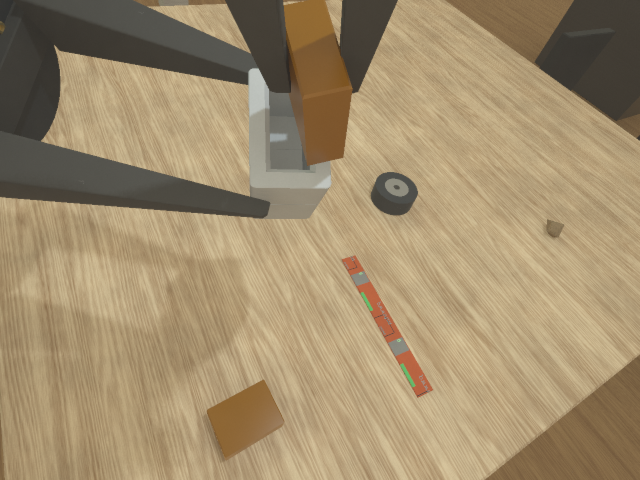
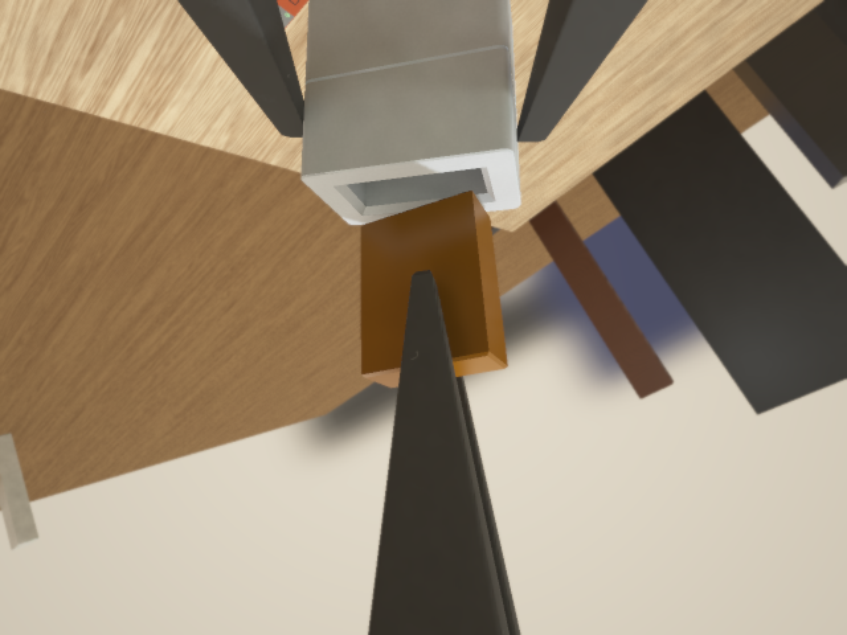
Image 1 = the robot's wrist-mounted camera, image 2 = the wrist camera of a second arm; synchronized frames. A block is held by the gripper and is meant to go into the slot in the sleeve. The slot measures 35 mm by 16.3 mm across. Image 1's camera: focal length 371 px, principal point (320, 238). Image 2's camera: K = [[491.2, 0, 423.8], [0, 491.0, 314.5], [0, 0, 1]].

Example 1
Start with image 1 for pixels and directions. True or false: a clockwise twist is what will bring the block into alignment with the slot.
True
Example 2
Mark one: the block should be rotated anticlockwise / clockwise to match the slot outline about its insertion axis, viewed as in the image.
clockwise
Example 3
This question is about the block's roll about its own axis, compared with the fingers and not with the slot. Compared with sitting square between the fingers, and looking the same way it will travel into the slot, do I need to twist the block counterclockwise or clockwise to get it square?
clockwise
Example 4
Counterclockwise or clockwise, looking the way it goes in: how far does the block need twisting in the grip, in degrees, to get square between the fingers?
clockwise, 15 degrees
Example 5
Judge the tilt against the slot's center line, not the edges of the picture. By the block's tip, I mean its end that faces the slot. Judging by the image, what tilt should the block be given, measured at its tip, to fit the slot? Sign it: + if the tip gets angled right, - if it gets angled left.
-11°
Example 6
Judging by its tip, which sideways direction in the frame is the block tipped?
Right
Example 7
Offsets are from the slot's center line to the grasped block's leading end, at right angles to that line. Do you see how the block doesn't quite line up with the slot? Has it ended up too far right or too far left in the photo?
It's ended up too far right.
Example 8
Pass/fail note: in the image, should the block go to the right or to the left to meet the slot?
To the left
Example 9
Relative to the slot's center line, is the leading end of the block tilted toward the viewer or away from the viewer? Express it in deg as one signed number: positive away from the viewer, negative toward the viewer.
-2
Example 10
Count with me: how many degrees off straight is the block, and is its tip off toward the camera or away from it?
2 degrees, toward the camera.
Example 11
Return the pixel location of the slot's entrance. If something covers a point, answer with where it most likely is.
(289, 127)
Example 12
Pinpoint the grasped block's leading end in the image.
(315, 126)
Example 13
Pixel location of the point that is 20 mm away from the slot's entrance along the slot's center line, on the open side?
(294, 102)
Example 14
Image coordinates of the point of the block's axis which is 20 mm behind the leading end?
(314, 96)
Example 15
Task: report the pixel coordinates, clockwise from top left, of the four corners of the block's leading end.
(291, 96), (321, 90), (340, 157), (308, 164)
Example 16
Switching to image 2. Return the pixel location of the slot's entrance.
(417, 194)
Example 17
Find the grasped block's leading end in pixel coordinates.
(425, 219)
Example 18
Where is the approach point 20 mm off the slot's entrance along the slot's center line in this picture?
(417, 267)
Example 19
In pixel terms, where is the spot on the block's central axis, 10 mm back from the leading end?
(427, 251)
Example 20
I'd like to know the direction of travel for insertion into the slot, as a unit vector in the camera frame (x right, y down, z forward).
[-0.01, -0.98, 0.19]
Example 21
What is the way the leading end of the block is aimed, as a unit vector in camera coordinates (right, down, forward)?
[-0.05, -0.93, 0.37]
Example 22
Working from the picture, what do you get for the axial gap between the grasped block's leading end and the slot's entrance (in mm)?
3.0
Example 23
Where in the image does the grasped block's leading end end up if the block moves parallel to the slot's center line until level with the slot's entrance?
(425, 209)
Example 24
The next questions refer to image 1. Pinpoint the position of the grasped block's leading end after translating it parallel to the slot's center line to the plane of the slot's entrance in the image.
(314, 129)
